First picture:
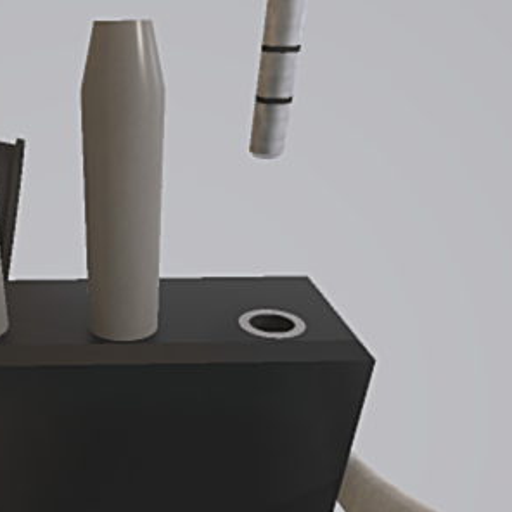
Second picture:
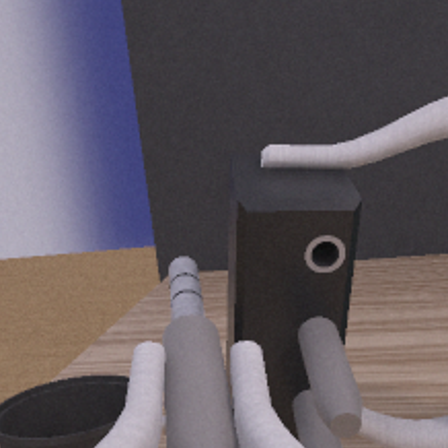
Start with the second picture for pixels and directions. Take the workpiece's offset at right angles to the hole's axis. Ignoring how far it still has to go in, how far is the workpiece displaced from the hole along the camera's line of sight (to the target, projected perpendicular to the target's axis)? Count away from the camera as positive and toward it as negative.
-12.0 mm
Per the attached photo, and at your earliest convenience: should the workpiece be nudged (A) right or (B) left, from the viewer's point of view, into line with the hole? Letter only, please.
A
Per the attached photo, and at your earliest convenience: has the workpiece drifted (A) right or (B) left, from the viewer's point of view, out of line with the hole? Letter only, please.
B
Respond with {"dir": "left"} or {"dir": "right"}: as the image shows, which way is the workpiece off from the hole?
{"dir": "left"}
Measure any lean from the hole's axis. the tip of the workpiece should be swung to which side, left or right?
right
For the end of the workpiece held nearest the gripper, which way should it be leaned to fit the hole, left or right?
left
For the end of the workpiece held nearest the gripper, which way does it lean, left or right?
right
